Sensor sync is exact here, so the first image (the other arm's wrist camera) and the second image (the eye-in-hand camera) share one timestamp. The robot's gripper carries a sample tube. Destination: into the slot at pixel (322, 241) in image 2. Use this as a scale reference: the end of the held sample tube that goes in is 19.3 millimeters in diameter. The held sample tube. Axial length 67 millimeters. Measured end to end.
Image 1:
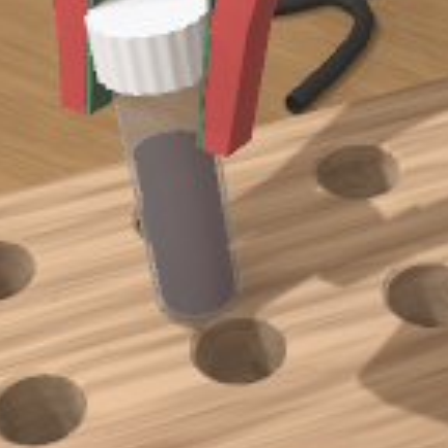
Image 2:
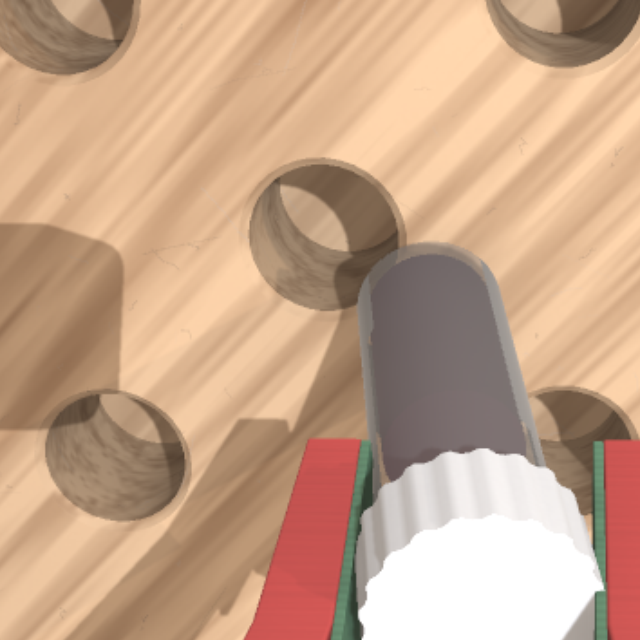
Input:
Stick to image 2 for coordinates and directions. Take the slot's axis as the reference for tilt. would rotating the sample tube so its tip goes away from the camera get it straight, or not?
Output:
yes
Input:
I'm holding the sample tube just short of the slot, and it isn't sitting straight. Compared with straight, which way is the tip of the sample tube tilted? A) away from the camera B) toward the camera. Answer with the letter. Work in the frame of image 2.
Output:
B
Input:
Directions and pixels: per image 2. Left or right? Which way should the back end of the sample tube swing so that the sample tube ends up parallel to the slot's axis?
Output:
left
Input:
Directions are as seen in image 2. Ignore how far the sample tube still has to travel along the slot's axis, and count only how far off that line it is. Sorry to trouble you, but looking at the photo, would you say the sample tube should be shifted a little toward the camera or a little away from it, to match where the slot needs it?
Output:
toward
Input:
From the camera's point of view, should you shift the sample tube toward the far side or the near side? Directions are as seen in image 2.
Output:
The near side
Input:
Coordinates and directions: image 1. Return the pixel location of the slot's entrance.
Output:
(240, 346)
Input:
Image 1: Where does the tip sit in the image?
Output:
(200, 298)
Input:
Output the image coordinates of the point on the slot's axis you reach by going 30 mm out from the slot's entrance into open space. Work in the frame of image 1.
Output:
(227, 245)
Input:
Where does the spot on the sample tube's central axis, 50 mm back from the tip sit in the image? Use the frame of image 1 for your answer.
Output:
(161, 90)
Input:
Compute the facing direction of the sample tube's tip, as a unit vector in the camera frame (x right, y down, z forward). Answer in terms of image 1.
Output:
[0.08, 0.73, 0.68]
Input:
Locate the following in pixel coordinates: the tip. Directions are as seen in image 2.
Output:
(429, 304)
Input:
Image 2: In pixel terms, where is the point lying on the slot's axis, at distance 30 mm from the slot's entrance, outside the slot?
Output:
(291, 315)
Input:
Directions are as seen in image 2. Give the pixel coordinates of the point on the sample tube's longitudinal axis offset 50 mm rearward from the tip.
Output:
(466, 518)
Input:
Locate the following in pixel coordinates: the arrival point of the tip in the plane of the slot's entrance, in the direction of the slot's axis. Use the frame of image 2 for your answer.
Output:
(429, 300)
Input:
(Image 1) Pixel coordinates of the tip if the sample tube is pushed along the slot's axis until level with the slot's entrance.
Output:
(201, 304)
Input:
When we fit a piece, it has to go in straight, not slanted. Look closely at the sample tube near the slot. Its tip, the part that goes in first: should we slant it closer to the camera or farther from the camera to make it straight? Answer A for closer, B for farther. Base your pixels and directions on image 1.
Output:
B
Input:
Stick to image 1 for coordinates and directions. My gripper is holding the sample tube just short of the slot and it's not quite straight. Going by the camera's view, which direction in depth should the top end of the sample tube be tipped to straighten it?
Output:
Toward the camera
